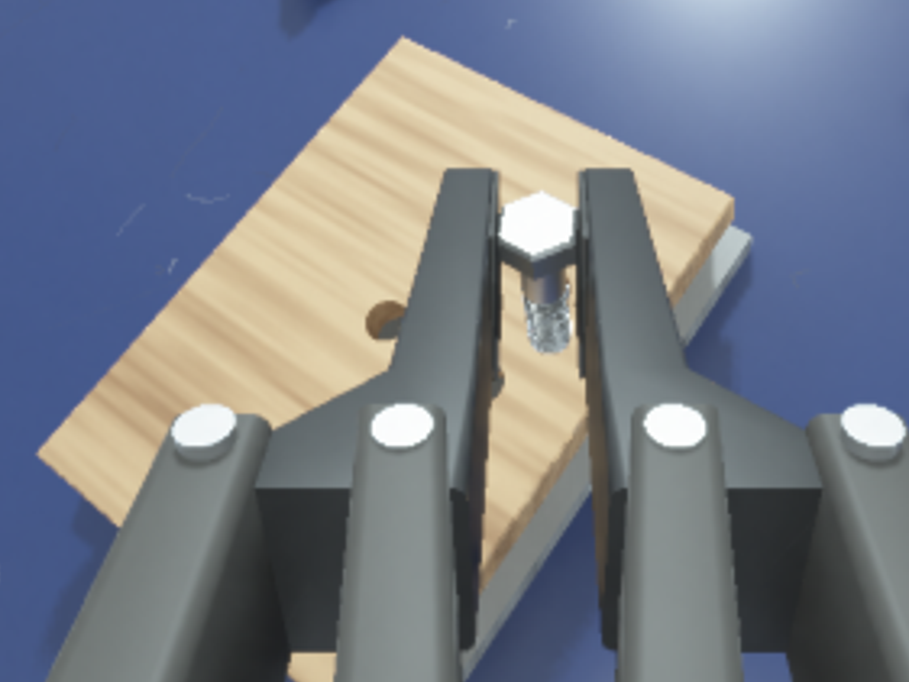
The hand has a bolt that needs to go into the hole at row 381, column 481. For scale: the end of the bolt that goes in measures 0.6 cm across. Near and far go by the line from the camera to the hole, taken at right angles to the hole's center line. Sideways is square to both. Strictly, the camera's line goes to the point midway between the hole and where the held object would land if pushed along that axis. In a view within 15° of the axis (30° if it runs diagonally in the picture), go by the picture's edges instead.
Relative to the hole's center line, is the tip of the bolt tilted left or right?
Left

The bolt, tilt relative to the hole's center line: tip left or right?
Left

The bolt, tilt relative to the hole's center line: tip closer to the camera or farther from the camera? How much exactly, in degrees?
Closer, 7°

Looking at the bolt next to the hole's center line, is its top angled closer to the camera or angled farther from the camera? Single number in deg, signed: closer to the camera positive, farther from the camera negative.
-7

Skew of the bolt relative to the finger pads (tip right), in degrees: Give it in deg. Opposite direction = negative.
4
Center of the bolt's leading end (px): (549, 337)
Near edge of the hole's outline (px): (490, 401)
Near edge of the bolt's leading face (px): (559, 353)
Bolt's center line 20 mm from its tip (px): (539, 246)
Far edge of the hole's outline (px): (472, 362)
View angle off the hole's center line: 24°
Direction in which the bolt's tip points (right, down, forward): [0.07, 0.63, 0.78]
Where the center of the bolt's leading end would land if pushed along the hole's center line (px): (563, 371)
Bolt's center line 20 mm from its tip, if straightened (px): (524, 273)
